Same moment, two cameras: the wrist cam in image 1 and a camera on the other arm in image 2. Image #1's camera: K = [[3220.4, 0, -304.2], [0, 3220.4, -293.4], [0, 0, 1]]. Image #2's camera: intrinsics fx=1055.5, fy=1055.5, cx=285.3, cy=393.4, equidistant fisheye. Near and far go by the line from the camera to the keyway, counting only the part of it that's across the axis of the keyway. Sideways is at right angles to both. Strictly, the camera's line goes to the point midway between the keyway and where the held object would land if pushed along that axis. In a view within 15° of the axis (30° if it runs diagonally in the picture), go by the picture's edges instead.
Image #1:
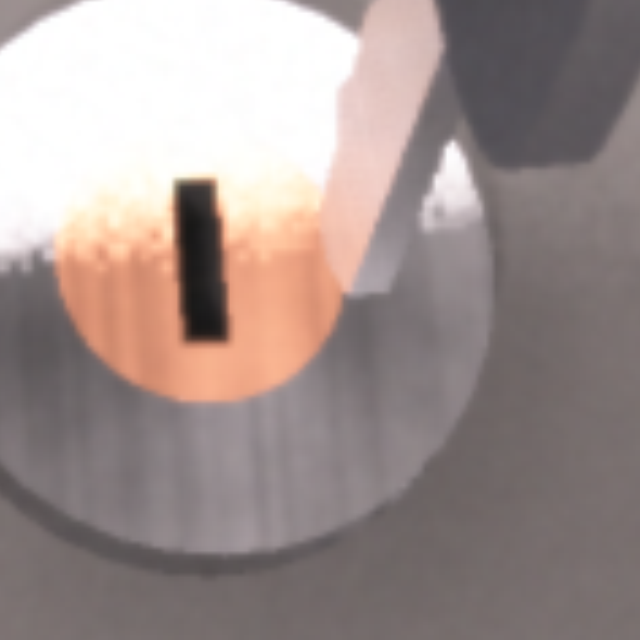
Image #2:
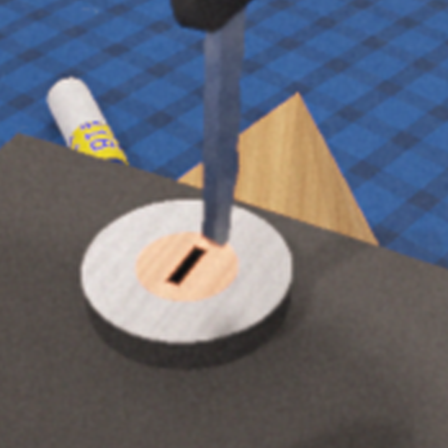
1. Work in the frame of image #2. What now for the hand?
Tilt the grasped key's top 2° left and 4° closer to the camera, pivoting on its tip. Roll it 5° clockwise, as seen from its top. Move the grasped key 4.4 mm left and 3.6 mm farther from the camera. Then push it straight in.
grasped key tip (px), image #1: (342, 235)
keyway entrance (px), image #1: (200, 259)
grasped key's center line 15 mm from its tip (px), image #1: (389, 105)
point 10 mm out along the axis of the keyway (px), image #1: (224, 198)
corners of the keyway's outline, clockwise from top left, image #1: (169, 176), (217, 175), (231, 344), (182, 345)
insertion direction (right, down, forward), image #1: [0.03, 0.43, 0.90]
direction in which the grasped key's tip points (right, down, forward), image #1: [0.04, 0.51, 0.86]
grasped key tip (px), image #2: (220, 242)
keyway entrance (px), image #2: (186, 265)
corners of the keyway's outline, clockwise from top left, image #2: (194, 244), (209, 249), (179, 287), (163, 281)
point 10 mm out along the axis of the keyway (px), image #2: (184, 207)
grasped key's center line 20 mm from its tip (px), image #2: (224, 102)
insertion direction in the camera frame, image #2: [-0.03, 0.66, 0.75]
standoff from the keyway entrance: 7.1 mm
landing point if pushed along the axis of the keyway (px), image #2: (220, 283)
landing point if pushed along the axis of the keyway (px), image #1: (319, 277)
